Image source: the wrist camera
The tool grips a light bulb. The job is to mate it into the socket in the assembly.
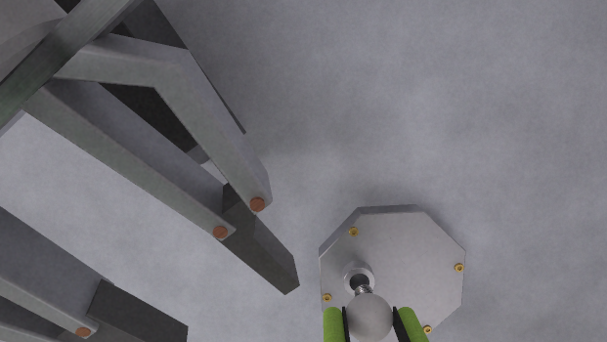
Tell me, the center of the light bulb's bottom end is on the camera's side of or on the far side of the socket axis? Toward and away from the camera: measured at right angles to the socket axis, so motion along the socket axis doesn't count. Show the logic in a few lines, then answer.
Leading end at (363, 292), socket at (359, 282)
Gap along the axis ≈ 9.0 mm
Pushed straight in, it lands at (361, 285)
Its miss has a component of 3.7 px away from the camera
Scale that way ≈ 1.38 px/mm
Offset = 3.7 / 1.38 = 2.7 mm
Final answer: far side

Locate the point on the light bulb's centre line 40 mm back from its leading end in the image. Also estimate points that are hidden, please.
(371, 331)

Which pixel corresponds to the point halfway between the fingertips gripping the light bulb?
(368, 314)

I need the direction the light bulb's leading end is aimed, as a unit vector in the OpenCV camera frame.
[0.03, -0.34, 0.94]

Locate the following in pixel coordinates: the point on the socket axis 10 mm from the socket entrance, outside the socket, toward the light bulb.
(361, 289)

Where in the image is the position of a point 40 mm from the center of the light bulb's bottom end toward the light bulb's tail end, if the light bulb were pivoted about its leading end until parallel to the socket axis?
(373, 328)
